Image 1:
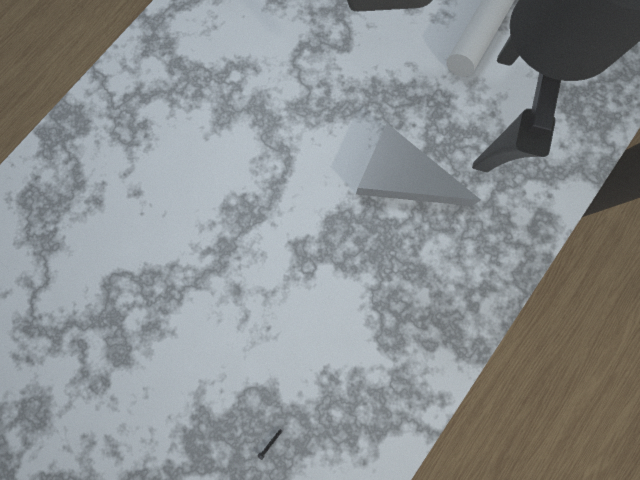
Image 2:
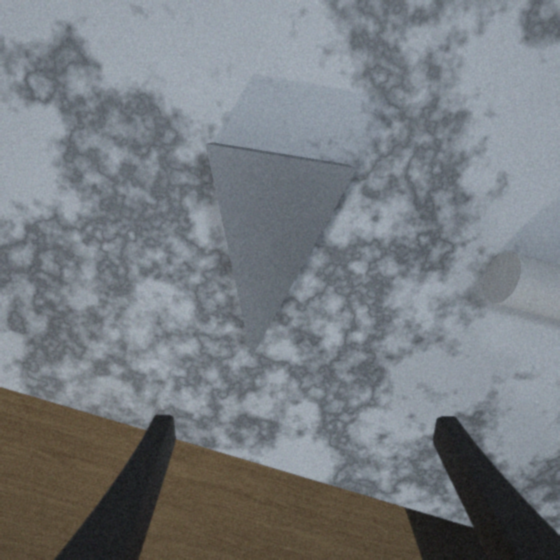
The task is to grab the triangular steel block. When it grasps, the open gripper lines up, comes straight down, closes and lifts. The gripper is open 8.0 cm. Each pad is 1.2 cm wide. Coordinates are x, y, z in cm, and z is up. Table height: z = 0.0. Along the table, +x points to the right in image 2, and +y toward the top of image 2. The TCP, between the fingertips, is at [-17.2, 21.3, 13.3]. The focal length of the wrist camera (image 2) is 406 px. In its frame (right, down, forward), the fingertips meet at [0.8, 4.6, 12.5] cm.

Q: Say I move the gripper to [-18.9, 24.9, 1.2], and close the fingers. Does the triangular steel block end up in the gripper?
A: Yes
